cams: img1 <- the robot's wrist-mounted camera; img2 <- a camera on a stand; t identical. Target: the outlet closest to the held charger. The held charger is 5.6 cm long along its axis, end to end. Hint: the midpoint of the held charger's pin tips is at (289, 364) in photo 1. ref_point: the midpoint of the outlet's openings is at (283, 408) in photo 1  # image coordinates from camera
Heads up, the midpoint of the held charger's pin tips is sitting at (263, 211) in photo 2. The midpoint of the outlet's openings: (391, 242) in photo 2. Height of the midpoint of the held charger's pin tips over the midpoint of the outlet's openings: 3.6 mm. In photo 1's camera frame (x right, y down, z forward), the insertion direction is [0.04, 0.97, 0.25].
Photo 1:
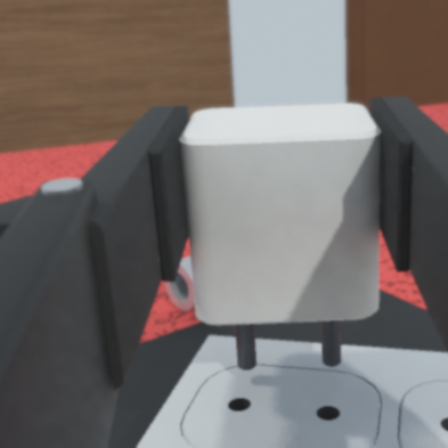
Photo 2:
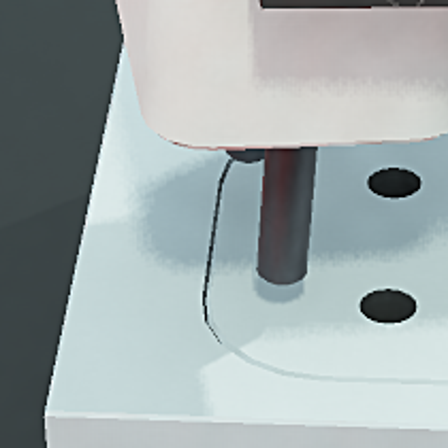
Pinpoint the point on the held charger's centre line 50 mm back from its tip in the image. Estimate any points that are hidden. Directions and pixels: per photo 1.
(280, 151)
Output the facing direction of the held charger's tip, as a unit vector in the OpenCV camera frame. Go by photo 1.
[0.04, 0.95, 0.32]
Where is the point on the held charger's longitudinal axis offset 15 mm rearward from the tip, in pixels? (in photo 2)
(274, 65)
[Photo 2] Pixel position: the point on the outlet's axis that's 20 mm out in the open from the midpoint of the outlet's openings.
(396, 48)
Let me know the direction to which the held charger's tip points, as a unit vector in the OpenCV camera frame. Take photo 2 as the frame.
[-0.05, 0.75, 0.66]
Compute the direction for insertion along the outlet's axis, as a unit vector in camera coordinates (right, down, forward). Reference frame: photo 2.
[0.02, 0.75, 0.66]
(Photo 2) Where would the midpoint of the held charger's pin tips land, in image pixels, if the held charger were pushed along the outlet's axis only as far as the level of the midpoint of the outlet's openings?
(264, 244)
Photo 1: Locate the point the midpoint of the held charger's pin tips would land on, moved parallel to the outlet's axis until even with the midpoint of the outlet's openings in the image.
(290, 378)
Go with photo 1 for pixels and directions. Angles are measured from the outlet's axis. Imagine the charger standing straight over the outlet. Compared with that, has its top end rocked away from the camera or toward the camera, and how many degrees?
Toward the camera, 4 degrees.
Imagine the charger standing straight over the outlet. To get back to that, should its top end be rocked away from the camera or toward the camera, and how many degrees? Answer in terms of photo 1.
Away from the camera, 4 degrees.
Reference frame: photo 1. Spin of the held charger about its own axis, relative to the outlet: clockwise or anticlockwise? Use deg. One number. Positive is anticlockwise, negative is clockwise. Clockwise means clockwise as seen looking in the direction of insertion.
13
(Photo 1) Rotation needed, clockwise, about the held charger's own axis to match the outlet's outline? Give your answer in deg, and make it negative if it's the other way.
13
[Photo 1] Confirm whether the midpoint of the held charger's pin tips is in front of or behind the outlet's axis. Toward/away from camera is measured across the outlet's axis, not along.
behind
